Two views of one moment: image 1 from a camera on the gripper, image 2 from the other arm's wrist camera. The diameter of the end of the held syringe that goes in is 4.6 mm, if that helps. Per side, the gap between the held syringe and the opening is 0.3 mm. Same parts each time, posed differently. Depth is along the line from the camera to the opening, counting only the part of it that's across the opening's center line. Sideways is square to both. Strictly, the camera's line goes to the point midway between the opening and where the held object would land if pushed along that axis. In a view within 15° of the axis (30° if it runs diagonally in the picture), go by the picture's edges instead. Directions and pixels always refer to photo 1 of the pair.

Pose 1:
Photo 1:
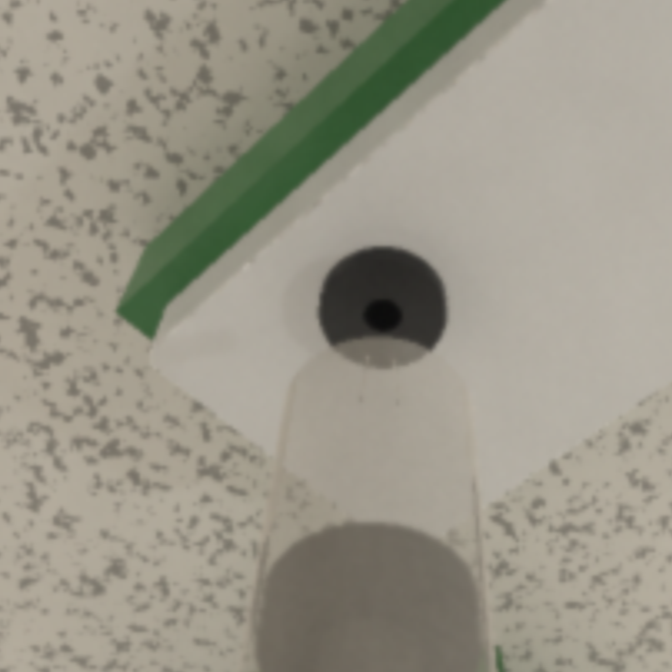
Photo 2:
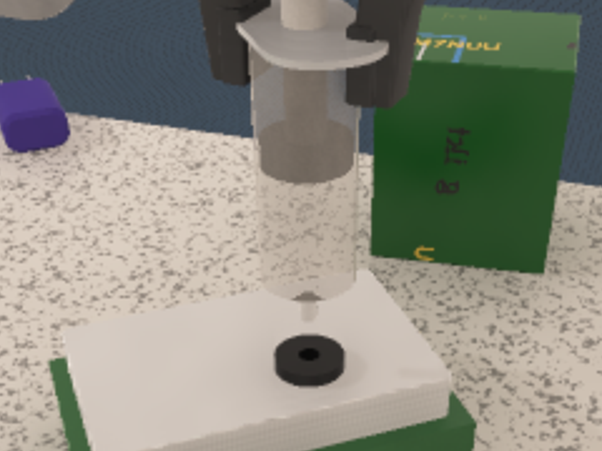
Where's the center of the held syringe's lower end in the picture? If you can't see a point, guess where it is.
(381, 360)
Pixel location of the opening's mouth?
(382, 315)

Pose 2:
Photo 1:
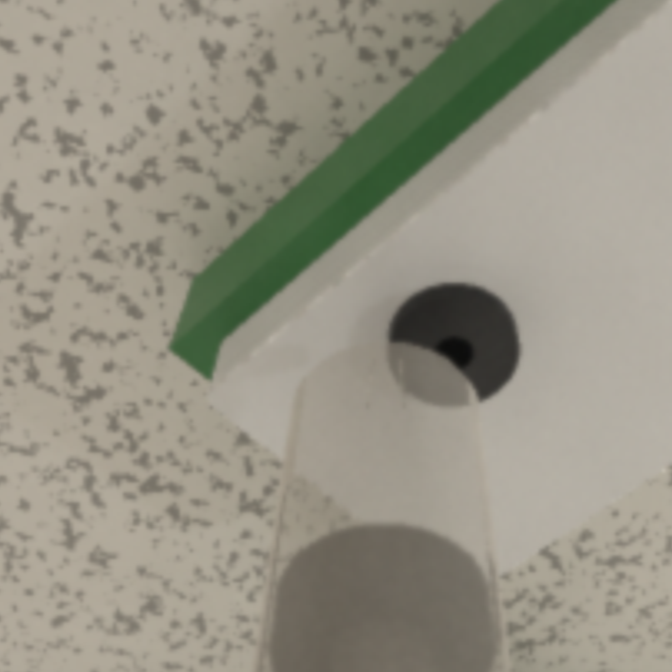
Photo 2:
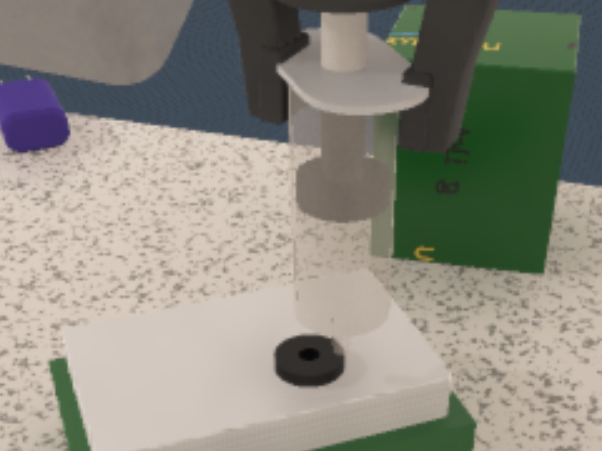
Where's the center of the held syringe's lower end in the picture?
(386, 365)
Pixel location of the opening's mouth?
(453, 353)

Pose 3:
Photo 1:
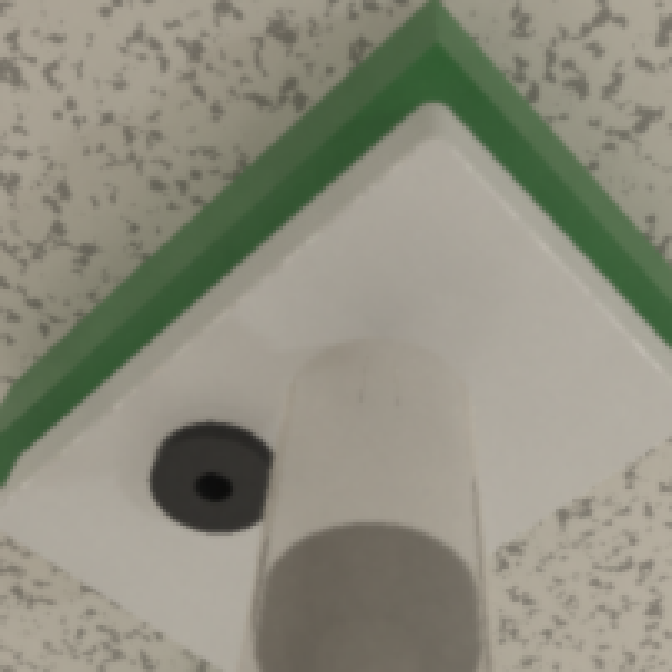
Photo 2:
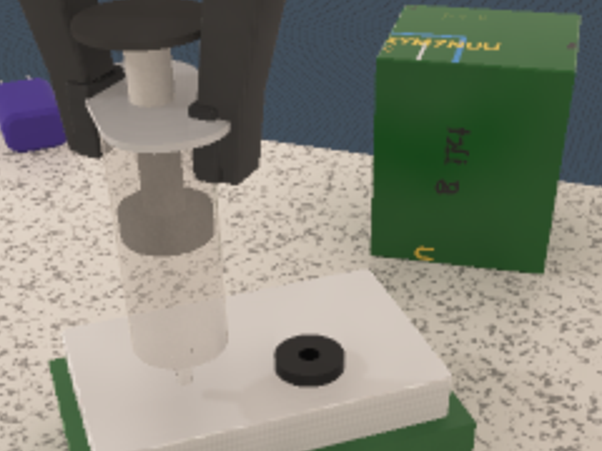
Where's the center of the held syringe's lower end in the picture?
(381, 360)
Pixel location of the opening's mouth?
(213, 487)

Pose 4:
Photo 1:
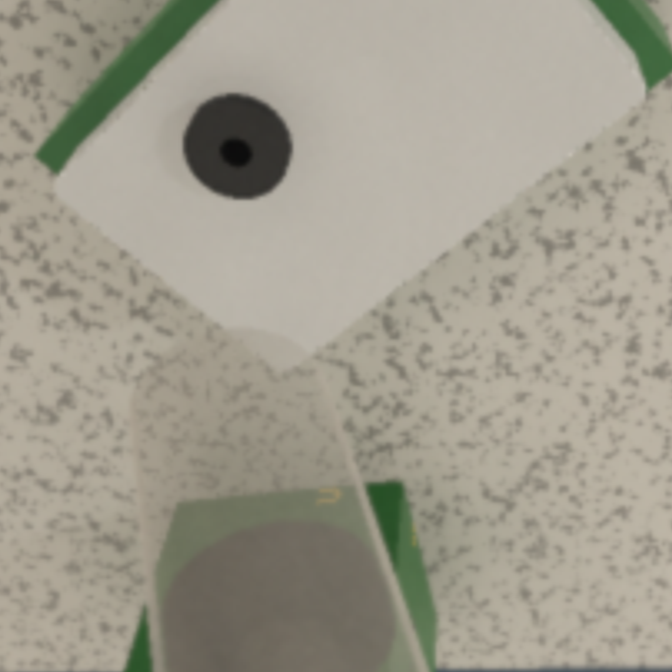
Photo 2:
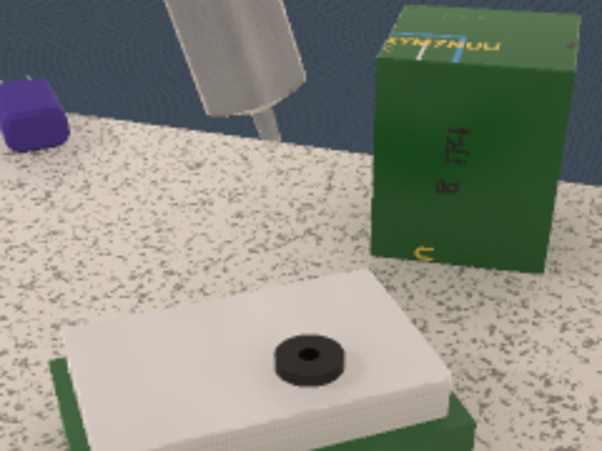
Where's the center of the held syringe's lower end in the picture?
(217, 349)
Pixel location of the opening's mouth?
(236, 152)

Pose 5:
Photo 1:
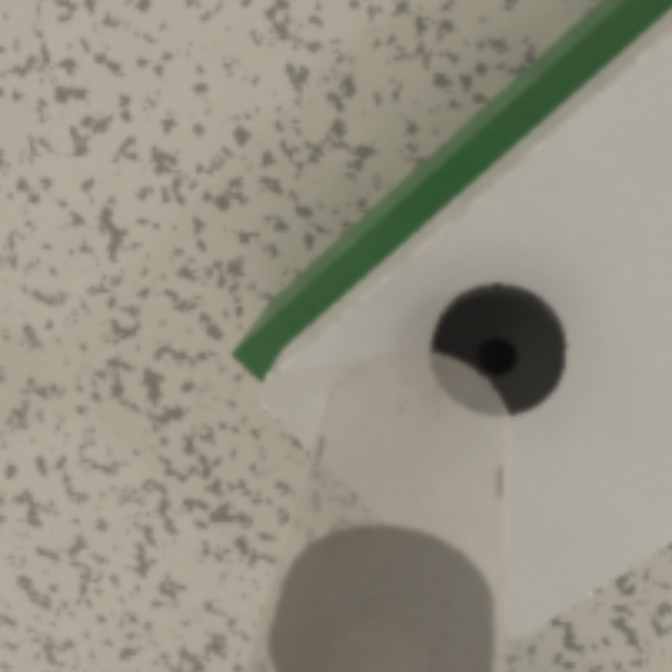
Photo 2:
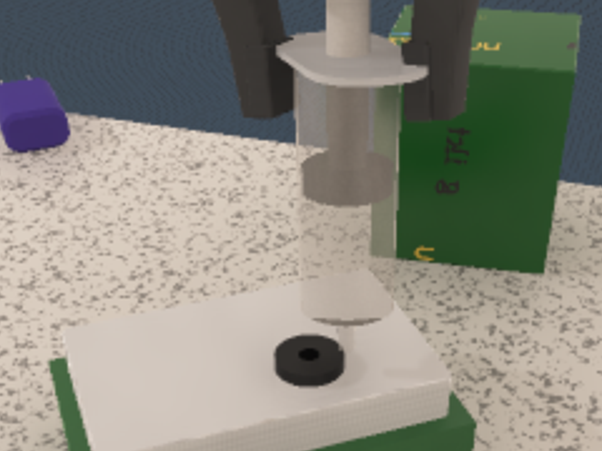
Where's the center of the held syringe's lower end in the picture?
(423, 377)
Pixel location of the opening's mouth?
(497, 356)

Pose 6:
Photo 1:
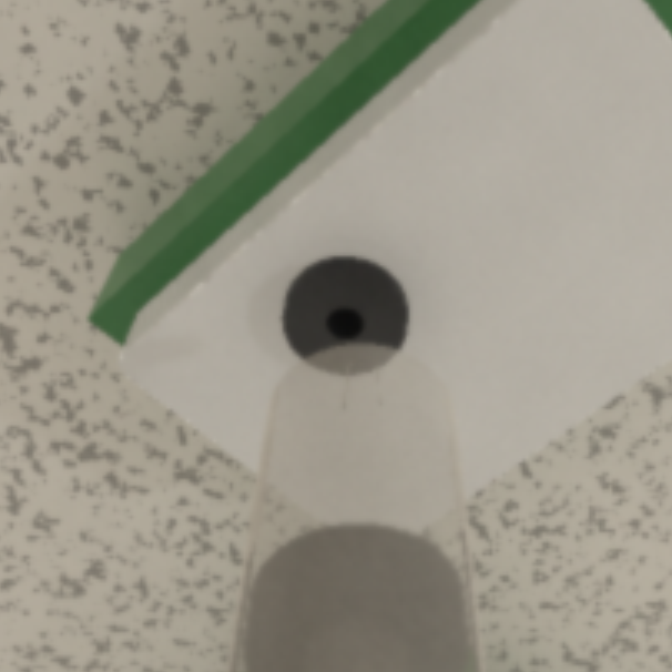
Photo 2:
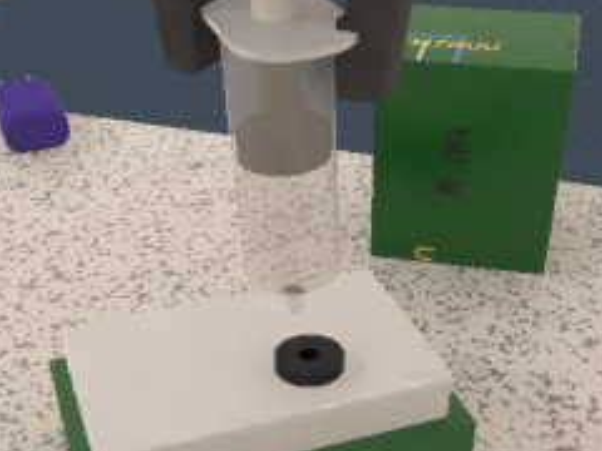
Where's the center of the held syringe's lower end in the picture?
(362, 369)
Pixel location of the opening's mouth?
(345, 323)
